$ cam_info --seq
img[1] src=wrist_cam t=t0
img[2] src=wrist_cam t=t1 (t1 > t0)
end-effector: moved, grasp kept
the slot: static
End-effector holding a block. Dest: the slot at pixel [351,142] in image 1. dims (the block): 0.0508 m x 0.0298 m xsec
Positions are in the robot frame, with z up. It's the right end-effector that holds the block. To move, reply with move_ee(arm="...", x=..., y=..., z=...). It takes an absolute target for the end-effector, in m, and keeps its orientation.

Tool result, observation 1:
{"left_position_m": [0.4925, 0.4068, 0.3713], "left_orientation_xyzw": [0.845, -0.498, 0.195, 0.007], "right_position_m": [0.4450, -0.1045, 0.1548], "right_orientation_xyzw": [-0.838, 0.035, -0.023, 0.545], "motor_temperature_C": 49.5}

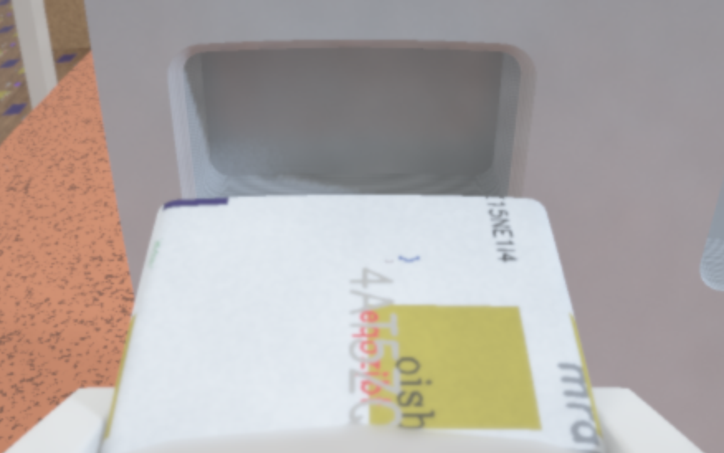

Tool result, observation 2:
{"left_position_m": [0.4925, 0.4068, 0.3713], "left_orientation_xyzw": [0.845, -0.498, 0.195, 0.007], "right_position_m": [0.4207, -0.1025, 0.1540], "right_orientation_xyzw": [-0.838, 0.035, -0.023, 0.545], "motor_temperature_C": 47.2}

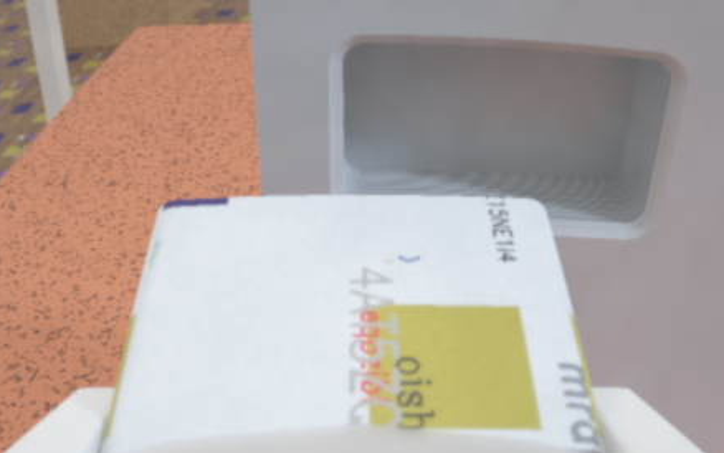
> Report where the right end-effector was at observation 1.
[0.4450, -0.1045, 0.1548]
